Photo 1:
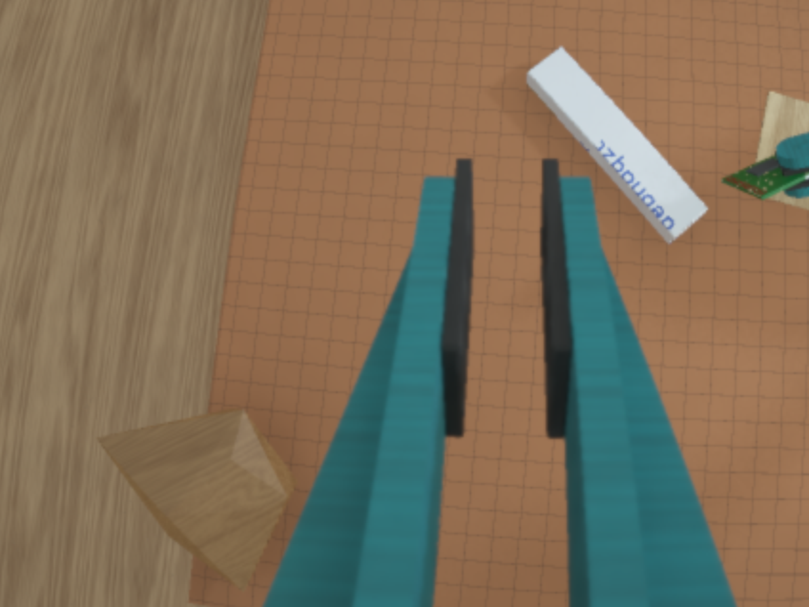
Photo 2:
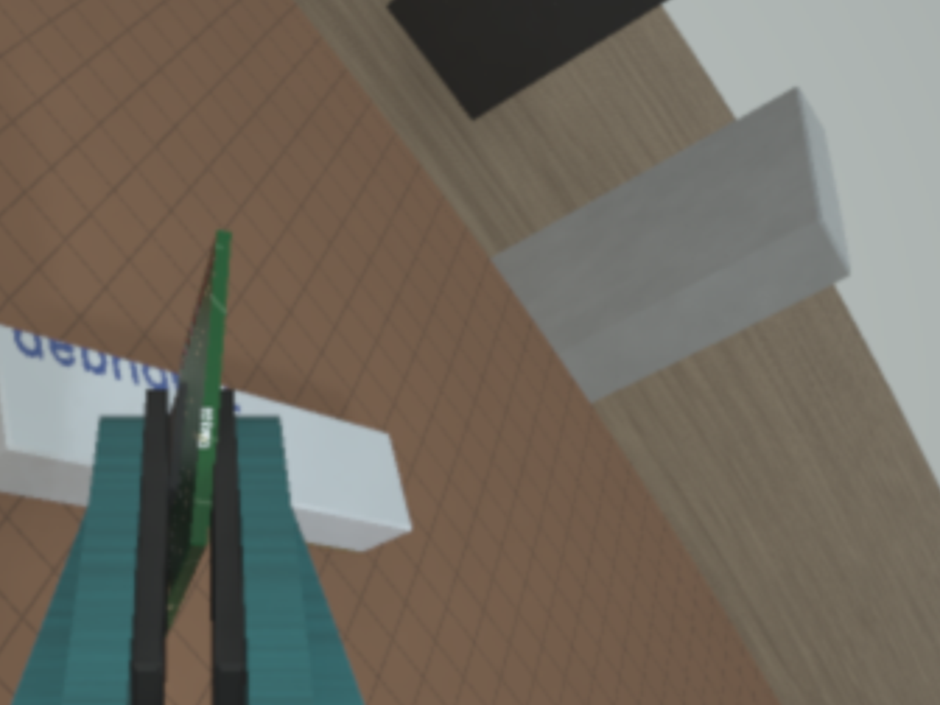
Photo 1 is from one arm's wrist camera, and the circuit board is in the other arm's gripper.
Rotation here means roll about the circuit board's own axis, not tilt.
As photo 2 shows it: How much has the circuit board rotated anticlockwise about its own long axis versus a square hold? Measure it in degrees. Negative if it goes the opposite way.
-9
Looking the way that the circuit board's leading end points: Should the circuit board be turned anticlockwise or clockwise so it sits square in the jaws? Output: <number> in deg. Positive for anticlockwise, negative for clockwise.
+9
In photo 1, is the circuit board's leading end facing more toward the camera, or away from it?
toward
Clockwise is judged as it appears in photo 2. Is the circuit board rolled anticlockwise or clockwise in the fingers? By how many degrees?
9° clockwise
